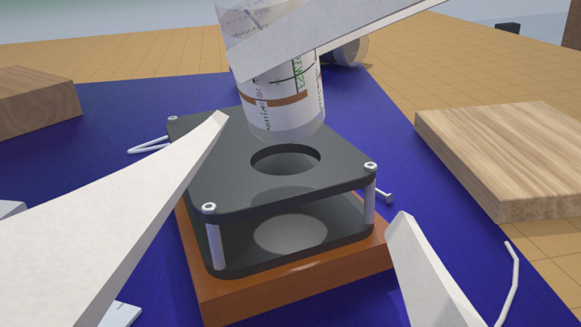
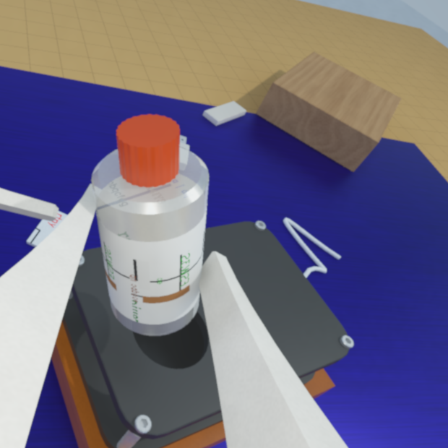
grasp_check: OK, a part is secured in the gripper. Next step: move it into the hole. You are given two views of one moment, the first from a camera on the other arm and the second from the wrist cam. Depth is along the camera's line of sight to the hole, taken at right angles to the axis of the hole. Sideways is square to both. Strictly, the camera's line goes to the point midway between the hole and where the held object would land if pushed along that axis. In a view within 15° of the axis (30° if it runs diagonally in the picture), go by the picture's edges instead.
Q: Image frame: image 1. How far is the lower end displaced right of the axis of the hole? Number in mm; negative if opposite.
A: +2.0
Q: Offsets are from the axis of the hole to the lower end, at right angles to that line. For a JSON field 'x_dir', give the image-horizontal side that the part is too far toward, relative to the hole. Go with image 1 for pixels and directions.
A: right
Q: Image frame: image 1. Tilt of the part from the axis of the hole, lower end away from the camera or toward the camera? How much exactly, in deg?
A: Away, 18 degrees
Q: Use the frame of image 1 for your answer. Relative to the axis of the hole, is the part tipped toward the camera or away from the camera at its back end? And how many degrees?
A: Toward, 18 degrees
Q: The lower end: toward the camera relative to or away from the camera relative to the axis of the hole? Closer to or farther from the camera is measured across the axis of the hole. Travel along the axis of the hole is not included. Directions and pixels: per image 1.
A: Toward
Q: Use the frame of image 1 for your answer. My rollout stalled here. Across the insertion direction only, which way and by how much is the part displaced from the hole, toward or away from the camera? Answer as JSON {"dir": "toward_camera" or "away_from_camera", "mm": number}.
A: {"dir": "toward_camera", "mm": 15.1}
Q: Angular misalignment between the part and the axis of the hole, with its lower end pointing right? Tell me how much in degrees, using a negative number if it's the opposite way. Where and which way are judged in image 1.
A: +6
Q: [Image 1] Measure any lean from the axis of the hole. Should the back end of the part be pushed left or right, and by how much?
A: Right, 6°
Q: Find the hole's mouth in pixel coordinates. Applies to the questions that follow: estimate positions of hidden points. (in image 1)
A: (285, 158)
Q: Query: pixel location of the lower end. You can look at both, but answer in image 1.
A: (287, 120)
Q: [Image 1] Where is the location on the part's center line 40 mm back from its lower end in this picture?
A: (269, 33)
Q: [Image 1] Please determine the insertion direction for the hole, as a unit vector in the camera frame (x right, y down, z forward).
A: [0.06, 0.89, 0.46]
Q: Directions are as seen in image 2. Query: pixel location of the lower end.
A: (154, 300)
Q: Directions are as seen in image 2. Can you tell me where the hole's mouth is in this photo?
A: (170, 329)
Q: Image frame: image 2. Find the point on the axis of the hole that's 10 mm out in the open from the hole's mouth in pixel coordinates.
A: (178, 317)
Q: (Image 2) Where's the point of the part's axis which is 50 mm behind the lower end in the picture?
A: (150, 193)
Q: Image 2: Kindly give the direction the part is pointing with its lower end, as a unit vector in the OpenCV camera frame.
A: [0.06, 0.73, 0.68]
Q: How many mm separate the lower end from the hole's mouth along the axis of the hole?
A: 24.9 mm
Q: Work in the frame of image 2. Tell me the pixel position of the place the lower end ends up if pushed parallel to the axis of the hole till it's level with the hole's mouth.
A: (136, 332)
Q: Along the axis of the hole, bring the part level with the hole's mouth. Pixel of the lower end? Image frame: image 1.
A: (291, 173)
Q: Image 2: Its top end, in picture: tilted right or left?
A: left
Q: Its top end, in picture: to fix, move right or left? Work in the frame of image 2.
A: right
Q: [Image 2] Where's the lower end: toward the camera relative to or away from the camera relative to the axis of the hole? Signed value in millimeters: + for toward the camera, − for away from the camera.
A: +10.3
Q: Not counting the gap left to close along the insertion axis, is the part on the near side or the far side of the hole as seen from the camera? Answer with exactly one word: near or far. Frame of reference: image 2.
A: near
